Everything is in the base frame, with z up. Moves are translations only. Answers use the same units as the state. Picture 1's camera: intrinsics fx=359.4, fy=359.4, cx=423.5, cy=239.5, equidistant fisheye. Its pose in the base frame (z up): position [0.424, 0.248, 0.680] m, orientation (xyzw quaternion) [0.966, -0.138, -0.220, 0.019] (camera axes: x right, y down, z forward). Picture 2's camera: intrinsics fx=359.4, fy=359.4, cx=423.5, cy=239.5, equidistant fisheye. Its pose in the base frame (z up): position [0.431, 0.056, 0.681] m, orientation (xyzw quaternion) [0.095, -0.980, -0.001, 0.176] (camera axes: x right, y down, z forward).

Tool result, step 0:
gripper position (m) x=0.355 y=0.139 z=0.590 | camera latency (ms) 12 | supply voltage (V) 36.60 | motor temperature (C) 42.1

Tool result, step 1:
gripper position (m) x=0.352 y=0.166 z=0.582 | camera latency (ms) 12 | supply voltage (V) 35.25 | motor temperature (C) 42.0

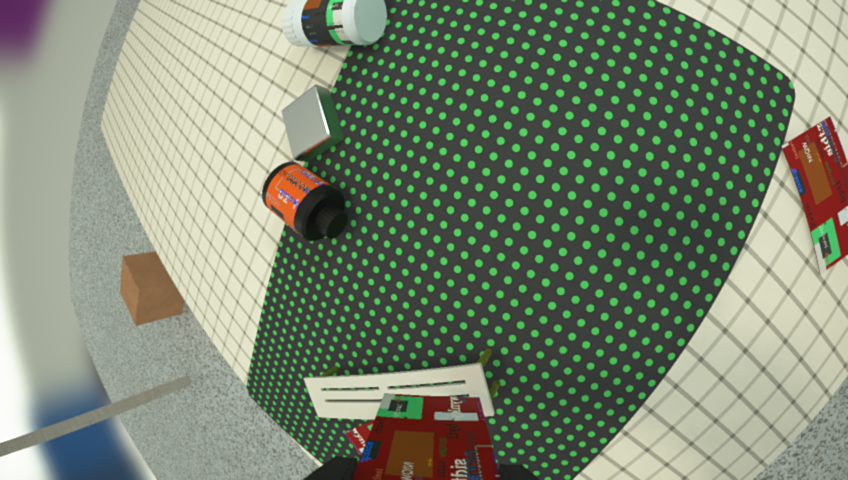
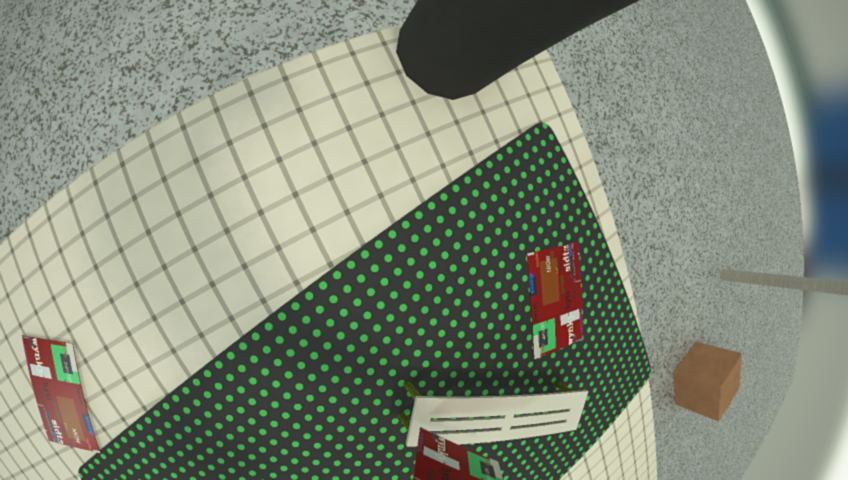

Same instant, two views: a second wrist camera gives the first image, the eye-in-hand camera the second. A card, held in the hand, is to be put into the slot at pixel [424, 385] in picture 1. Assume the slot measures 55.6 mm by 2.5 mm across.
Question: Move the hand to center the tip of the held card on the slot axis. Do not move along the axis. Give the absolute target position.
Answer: x=0.339 y=0.166 z=0.582
